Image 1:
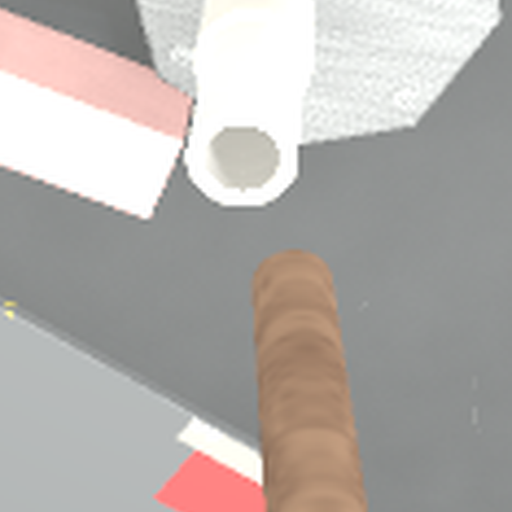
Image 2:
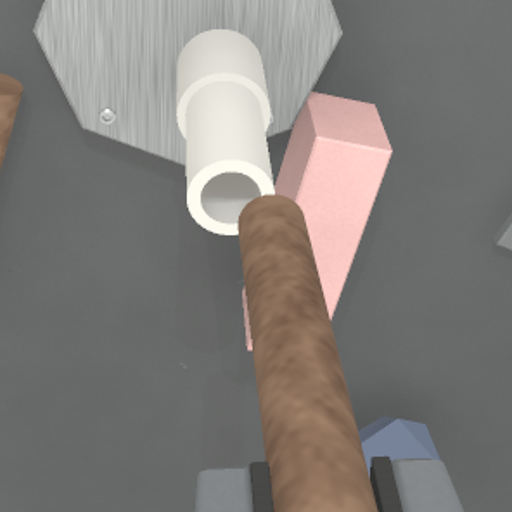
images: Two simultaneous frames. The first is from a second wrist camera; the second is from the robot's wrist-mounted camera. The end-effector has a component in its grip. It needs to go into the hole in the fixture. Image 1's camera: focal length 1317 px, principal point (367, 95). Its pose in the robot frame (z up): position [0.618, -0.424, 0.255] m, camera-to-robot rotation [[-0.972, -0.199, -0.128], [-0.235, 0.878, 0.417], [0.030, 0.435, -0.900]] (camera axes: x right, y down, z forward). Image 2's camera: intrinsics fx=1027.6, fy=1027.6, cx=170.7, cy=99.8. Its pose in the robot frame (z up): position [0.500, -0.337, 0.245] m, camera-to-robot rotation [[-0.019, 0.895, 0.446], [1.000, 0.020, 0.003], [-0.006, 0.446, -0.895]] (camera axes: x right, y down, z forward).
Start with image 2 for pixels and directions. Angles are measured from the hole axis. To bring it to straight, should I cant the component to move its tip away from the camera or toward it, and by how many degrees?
Tip toward the camera, 5°
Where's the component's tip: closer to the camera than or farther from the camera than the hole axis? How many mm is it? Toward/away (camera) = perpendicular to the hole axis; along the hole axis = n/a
Closer, 9 mm
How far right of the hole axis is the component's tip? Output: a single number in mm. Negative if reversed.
+7
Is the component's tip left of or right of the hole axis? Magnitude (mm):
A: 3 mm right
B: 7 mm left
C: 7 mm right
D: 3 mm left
C
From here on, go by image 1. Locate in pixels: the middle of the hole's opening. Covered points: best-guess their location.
(242, 158)
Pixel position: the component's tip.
(292, 283)
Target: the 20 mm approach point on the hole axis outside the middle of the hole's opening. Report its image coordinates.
(234, 224)
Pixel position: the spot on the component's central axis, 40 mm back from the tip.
(312, 480)
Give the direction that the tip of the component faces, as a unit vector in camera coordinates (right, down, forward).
[-0.11, -0.45, 0.89]
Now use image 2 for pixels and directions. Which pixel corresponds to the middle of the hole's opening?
(230, 198)
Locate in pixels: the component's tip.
(271, 224)
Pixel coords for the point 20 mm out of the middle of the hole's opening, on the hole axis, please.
(235, 256)
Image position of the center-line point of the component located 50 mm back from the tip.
(305, 410)
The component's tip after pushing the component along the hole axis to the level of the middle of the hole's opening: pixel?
(261, 155)
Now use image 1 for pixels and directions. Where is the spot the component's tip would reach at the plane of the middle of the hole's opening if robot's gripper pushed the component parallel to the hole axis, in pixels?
(295, 199)
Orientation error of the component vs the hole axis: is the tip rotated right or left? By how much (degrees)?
Left, 5°
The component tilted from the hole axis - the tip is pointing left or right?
Left
